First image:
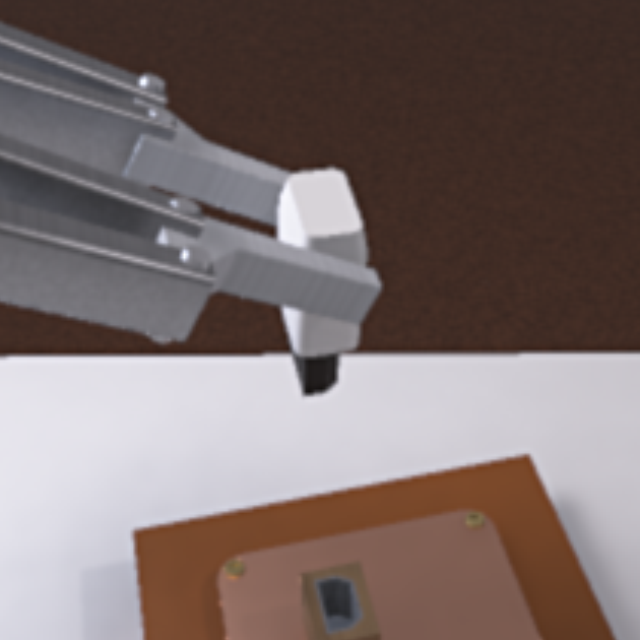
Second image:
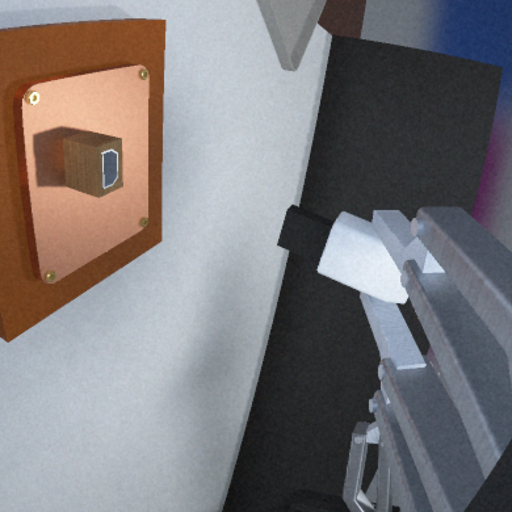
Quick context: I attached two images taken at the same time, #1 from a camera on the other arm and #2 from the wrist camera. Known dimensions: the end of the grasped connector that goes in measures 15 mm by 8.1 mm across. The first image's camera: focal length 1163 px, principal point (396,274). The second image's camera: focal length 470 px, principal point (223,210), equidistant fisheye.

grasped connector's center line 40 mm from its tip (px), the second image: (390,267)
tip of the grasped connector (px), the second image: (285,222)
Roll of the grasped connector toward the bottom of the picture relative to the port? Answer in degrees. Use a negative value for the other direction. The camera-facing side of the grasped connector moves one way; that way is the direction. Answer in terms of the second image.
1
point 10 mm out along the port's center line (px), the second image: (127,172)
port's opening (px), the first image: (339,602)
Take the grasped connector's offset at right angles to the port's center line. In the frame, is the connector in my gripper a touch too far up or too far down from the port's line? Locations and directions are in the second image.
down
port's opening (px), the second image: (110,167)
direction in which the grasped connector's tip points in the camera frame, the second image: [-0.87, -0.37, 0.33]
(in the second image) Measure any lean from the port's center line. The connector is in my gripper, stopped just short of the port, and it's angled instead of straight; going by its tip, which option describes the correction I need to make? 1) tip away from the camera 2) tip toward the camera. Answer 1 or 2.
1
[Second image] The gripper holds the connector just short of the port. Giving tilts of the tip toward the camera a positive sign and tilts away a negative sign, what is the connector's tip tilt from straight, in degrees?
+6°
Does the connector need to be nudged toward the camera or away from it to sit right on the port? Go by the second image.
Away from it
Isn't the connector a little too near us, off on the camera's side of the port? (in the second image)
Yes
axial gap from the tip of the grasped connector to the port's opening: 86 mm
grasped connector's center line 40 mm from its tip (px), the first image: (322,237)
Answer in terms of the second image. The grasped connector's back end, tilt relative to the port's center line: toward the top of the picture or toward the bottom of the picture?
down
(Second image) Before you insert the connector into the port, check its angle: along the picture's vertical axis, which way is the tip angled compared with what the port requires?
Up
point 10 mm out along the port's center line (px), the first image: (338,579)
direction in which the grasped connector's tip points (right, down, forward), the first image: [-0.09, 0.69, 0.72]
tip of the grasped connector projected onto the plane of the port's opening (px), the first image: (325,605)
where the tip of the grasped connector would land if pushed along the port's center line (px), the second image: (104,169)
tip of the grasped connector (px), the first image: (313,367)
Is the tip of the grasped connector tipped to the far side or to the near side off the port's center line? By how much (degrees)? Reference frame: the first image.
far side, 8°
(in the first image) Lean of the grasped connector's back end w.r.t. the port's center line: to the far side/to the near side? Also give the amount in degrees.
near side, 8°
